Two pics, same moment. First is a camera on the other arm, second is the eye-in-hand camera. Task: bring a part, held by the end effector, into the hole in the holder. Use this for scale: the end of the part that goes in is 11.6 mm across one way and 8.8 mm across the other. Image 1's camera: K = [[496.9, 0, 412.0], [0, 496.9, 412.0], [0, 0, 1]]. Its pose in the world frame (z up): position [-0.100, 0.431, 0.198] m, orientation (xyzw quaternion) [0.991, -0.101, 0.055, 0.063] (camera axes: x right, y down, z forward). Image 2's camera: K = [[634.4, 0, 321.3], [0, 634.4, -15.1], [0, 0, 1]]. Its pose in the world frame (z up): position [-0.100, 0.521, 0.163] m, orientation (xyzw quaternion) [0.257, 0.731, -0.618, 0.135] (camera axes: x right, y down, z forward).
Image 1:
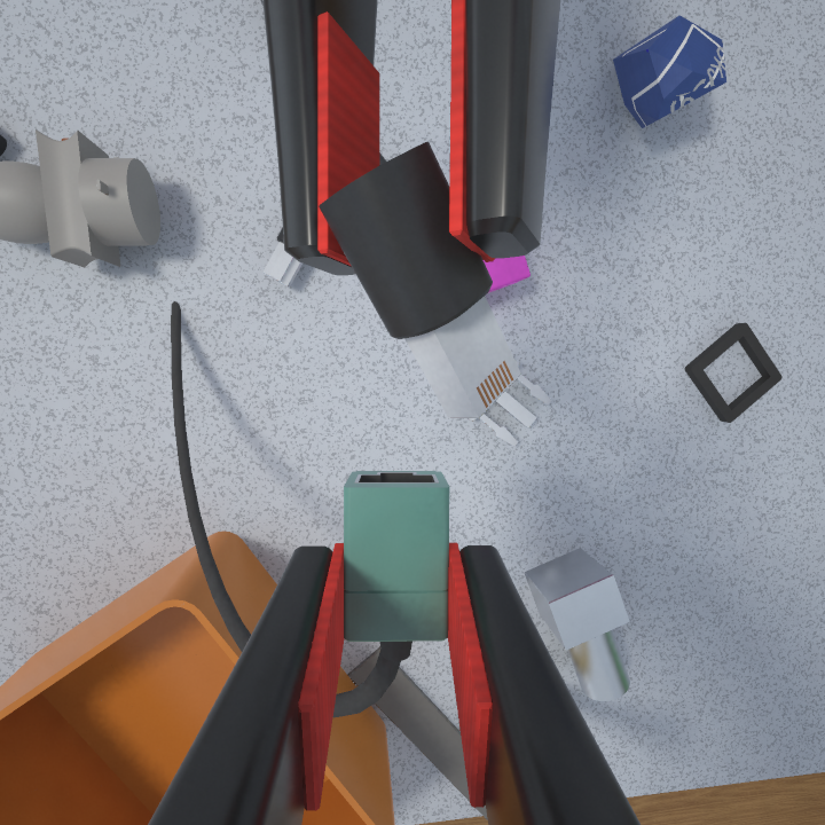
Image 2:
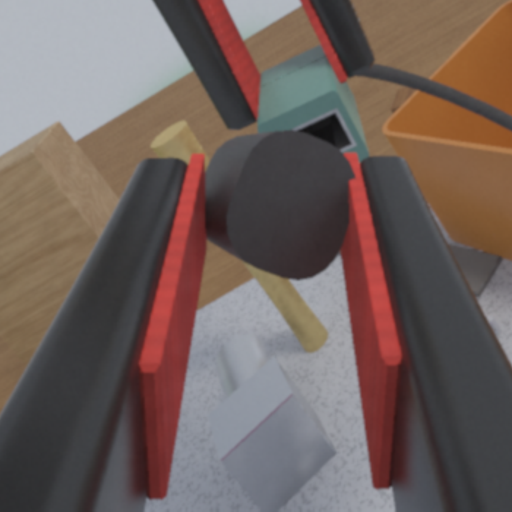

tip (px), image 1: (485, 396)
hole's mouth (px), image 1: (396, 478)
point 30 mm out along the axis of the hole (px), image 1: (397, 299)
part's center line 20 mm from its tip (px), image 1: (426, 280)
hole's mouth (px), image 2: (313, 142)
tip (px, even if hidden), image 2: (225, 189)
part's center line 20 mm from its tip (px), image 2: (258, 196)
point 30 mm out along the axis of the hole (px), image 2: (325, 251)
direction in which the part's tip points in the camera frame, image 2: [-0.36, 0.25, 0.90]
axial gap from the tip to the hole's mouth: 13.9 mm
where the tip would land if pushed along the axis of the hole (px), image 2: (231, 145)
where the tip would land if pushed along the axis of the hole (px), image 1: (484, 485)
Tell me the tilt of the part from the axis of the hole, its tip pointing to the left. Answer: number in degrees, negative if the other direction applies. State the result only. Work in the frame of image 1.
-27
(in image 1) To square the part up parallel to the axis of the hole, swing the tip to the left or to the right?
left
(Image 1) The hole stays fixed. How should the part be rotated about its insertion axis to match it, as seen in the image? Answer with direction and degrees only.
clockwise 37 degrees
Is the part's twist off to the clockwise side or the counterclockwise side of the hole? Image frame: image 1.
counterclockwise
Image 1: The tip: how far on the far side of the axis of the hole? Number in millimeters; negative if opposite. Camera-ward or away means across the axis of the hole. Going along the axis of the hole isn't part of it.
-5.2
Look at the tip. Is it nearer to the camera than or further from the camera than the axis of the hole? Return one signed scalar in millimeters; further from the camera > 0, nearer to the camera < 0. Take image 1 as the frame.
-5.2
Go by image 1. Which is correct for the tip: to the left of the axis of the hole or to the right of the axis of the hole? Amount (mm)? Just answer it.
14.2 mm right
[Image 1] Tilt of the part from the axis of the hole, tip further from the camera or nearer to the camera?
further
